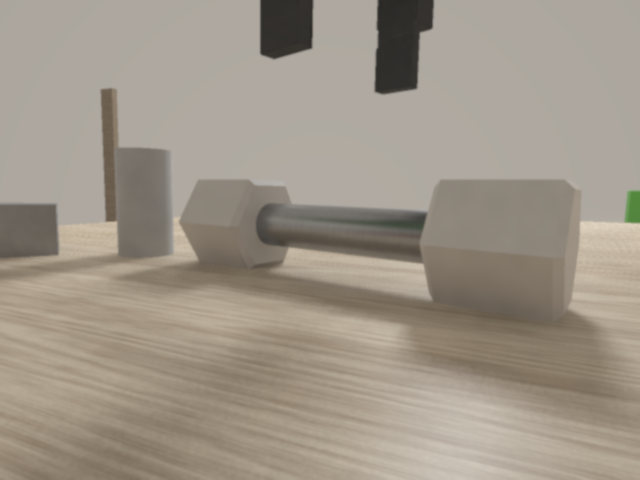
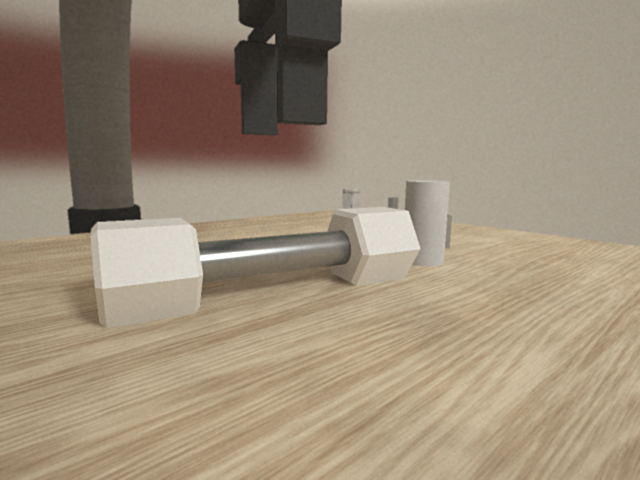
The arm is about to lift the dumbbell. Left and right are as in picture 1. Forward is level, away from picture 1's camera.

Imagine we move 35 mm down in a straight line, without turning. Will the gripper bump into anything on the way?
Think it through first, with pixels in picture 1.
Path of the gripper's tip: (348, 74) to (346, 147)
Height above the table: 101 mm to 66 mm
Nothing is in the way.
Answer: No
